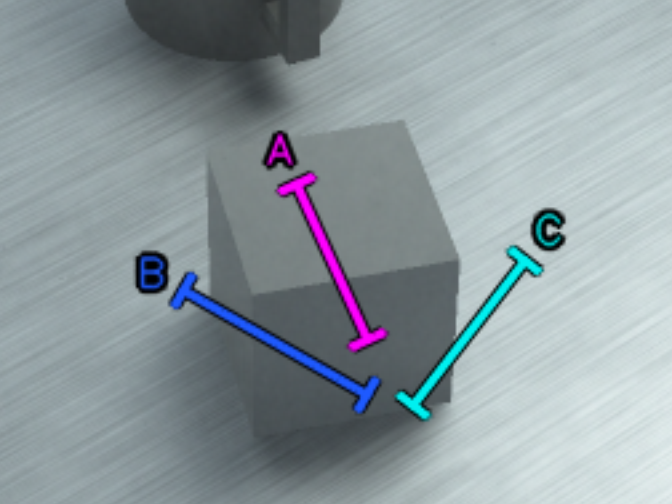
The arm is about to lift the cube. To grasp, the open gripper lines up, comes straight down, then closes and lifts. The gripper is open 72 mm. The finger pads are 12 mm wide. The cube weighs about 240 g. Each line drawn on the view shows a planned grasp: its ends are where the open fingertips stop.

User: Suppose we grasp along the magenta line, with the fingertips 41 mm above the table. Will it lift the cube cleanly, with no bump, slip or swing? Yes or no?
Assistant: Yes
